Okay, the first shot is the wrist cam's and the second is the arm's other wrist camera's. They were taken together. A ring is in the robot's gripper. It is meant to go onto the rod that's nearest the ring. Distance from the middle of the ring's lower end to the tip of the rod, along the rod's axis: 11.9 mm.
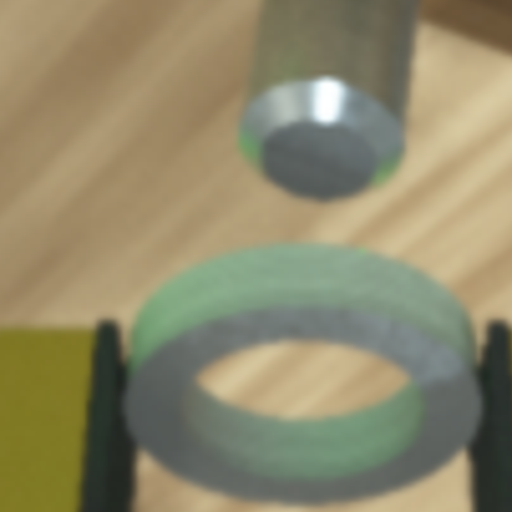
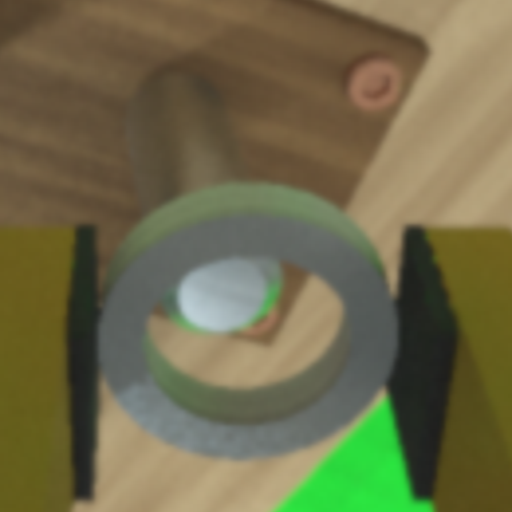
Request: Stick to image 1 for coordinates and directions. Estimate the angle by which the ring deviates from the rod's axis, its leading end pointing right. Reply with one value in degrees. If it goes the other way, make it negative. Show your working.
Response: Leading end at [303, 351]
10 mm back along its center line: [303, 472]
If it were straight, that would be at [286, 470]
The difference has a component of 16.5 px right
At about 14.97 px/mm, that's 16.5 / 14.97 = 1.1 mm
Its tail end leans asin(1.1 / 10) = 6° that way, so its leading end points left
Answer: -6

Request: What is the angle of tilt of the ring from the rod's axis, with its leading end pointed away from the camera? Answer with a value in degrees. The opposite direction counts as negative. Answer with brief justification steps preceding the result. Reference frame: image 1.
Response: Leading end at [303, 351]
10 mm back along its center line: [303, 472]
If it were straight, that would be at [286, 470]
The difference has a component of 0.6 px away from the camera
At about 8.09 px/mm, that's 0.6 / 8.09 = 0.1 mm
Its tail end leans asin(0.1 / 10) = 1° that way, so its leading end points towards the camera
Answer: -1

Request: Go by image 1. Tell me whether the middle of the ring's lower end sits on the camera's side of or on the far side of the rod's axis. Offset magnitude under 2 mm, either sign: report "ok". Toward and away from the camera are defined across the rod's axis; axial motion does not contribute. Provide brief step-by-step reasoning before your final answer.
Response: Image 1: leading end at [303, 351], rod at [318, 161]
Image 2: leading end at [243, 308], rod at [222, 294]
Let g be the gap along the axis, d the offset away from image 1's camera, and s the offset to the right in image 1
s ≈ 0.8 mm
In image 1 it looks 13.2 mm out along the axis: 0.73 g + 0.68 d = 13.2
In image 2 it looks 1.6 mm out along the axis: 0.58 g - 0.77 d - 0.27 s = 1.6
Solving: g = 11.9 mm, d = 6.6 mm
Answer: far side
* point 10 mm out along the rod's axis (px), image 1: [303, 269]
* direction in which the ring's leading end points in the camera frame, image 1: [0.00, -0.83, 0.56]
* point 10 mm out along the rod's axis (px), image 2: [239, 357]
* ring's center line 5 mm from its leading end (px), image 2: [247, 342]
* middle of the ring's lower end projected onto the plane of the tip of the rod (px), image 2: [222, 235]
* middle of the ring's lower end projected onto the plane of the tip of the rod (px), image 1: [320, 223]
